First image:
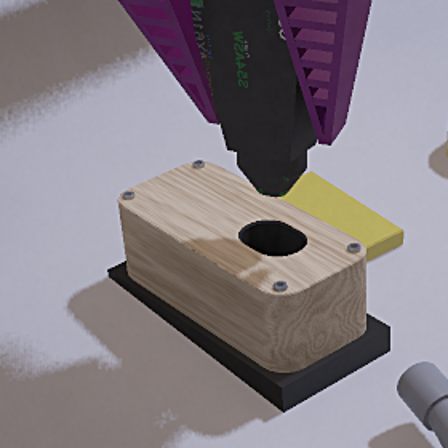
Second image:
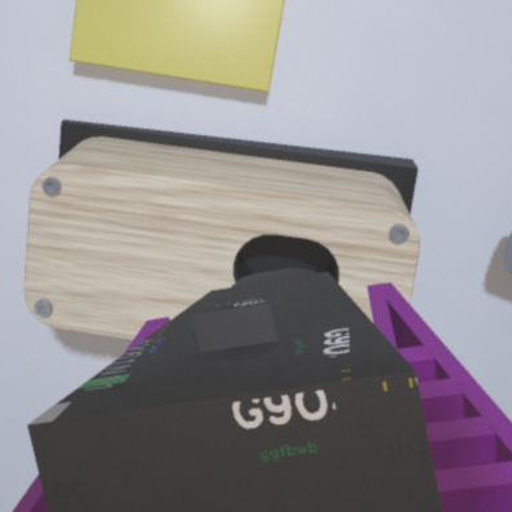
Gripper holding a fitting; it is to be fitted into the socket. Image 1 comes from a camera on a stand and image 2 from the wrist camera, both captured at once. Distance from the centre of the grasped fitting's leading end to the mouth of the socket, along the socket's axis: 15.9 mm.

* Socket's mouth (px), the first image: (272, 237)

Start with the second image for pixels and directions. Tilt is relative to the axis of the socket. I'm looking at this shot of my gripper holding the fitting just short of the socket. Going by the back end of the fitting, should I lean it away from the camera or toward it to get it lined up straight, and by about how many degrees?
Away from the camera, 5°

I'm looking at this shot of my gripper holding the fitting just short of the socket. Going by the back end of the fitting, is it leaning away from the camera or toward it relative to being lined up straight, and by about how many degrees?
Toward the camera, 5°
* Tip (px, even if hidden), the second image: (282, 294)
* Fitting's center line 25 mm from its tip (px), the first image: (270, 117)

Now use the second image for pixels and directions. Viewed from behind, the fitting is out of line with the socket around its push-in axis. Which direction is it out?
Counterclockwise
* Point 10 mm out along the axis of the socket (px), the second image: (285, 291)
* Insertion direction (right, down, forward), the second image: [0.08, -0.19, 0.98]

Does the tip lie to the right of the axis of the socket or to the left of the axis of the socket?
Left

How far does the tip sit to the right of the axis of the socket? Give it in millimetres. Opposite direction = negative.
-0.7
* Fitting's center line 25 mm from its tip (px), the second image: (273, 343)
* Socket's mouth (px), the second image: (285, 272)
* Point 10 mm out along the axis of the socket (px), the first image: (271, 211)
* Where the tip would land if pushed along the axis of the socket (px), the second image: (283, 264)
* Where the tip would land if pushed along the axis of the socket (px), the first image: (275, 234)
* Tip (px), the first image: (272, 191)

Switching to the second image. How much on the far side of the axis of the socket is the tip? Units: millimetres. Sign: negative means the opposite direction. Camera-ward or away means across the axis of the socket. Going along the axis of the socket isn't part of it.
-2.0

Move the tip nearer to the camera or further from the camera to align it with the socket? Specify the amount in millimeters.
2.0 mm further
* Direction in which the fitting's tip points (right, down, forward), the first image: [0.05, 0.84, 0.54]

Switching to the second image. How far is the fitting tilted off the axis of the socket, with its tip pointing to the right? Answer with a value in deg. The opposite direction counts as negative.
+3

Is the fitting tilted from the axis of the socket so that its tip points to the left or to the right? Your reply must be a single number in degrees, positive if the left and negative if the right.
-3
